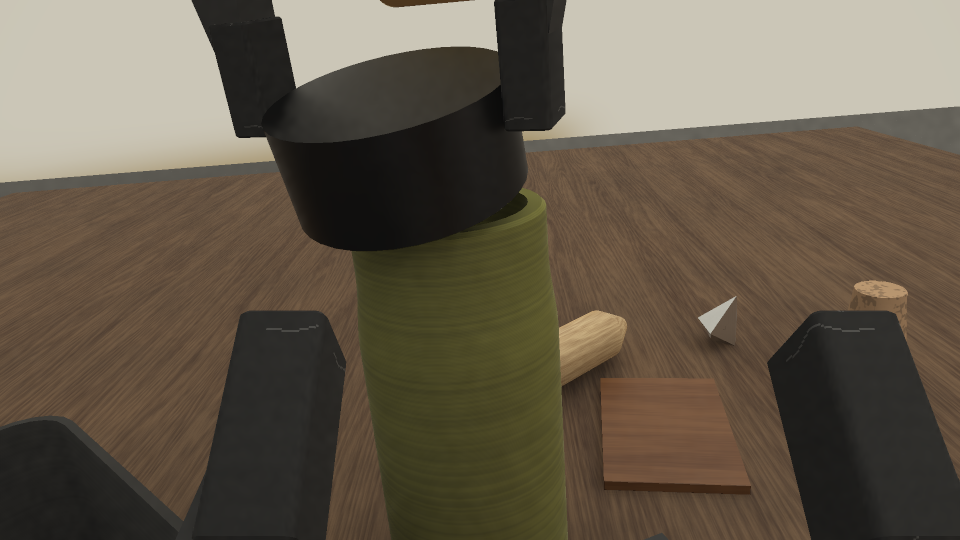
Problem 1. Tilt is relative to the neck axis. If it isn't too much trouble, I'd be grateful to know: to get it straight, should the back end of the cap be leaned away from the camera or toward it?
Away
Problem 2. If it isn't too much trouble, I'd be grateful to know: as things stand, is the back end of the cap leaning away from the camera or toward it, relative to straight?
Toward
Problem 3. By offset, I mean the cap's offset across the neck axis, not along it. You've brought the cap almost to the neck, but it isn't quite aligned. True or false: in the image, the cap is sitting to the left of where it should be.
True
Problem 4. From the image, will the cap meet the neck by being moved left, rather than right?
No
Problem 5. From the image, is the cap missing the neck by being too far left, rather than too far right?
Yes
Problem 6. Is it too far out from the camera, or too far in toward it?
Too far in toward the camera, 6.6 mm.
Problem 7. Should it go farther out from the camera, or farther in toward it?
Farther out from the camera, 6.6 mm.
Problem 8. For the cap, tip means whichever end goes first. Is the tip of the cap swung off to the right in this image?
Yes.
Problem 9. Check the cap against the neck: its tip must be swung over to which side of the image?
Left
